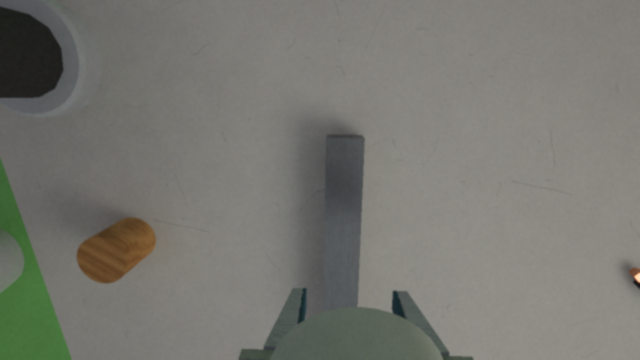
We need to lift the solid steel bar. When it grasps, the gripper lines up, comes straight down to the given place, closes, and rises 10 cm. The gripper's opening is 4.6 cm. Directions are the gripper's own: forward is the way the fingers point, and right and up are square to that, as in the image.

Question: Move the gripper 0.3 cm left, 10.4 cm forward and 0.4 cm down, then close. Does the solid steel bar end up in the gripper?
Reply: Yes

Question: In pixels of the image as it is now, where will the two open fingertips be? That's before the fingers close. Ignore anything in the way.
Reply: [312, 230] and [366, 231]
